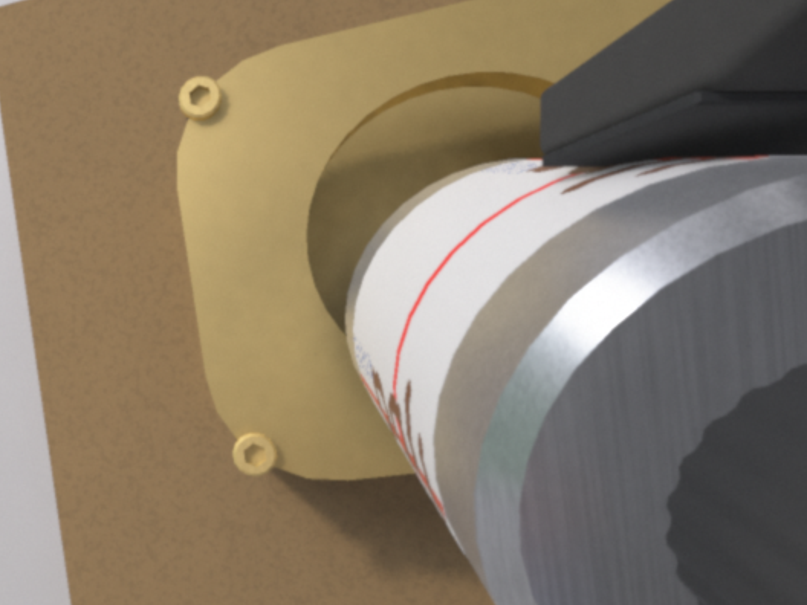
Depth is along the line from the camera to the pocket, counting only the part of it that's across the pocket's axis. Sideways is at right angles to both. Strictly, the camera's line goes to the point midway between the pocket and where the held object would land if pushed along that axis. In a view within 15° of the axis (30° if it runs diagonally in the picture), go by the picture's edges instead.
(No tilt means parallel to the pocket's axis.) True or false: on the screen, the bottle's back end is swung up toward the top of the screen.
False

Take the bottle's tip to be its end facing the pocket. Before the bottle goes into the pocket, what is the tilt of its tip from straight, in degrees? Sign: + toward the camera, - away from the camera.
-6°

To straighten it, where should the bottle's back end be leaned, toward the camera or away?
It should be leaned away from the camera.

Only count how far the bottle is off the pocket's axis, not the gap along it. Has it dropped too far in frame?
Yes

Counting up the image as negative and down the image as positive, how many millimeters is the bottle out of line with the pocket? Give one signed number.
+11.4 mm

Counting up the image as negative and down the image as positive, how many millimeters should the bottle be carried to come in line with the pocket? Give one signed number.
-11.4 mm
